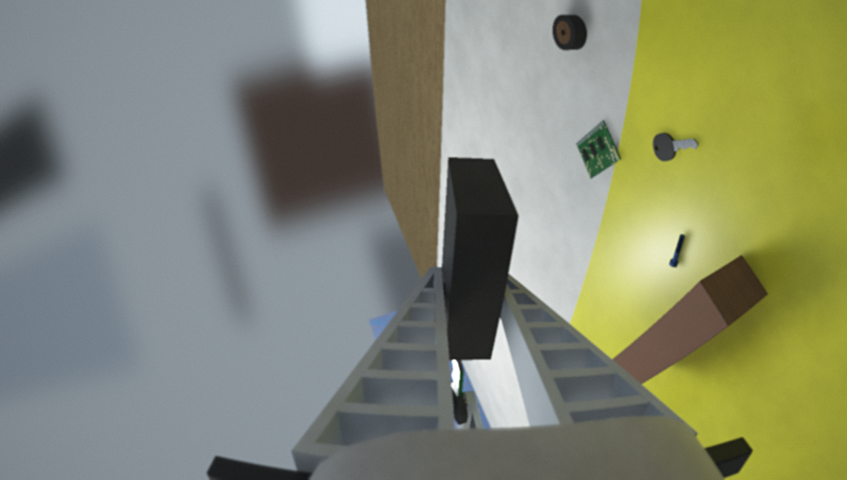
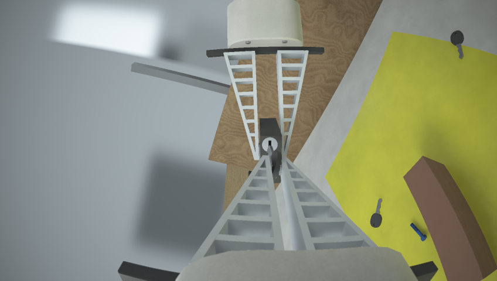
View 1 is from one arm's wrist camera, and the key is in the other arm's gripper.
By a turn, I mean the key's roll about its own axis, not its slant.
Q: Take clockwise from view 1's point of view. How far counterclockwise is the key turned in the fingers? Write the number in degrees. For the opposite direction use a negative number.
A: 14.2

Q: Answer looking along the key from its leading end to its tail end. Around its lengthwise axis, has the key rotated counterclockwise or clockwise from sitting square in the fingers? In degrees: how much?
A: Counterclockwise, 14.2°

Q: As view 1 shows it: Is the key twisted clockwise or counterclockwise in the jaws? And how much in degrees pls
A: Counterclockwise, 14.2°
